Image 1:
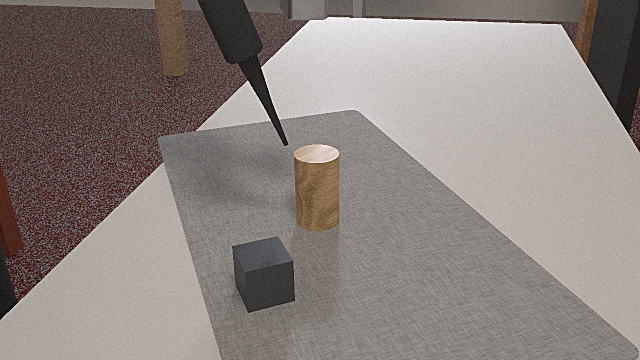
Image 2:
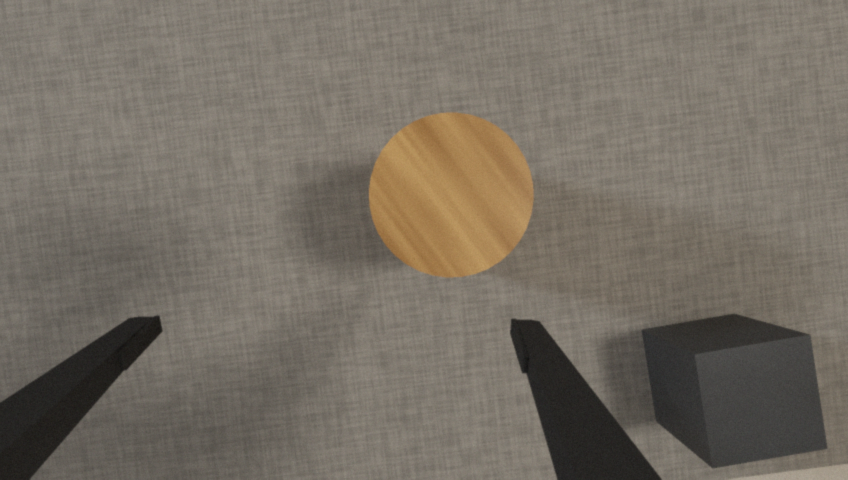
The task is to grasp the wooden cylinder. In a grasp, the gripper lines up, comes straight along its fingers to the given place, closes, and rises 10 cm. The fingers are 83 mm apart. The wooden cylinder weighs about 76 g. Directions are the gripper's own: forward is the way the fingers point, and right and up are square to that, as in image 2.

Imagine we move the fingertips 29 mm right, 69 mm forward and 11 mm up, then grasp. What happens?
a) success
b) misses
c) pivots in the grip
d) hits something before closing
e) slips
a
